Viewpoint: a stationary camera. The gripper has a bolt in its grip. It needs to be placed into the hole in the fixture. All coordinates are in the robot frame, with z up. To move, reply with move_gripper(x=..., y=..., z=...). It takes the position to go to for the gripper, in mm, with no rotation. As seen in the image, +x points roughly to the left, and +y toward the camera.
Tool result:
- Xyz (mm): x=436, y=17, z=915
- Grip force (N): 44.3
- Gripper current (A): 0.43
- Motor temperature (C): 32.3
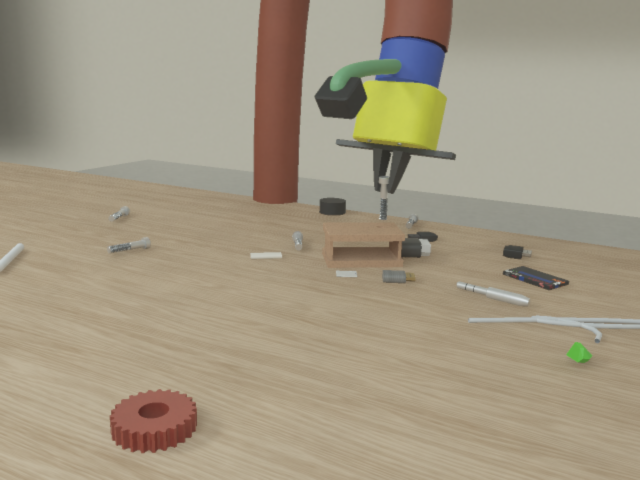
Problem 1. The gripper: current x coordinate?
436
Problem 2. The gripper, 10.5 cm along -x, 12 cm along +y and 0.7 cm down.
move_gripper(x=331, y=137, z=908)
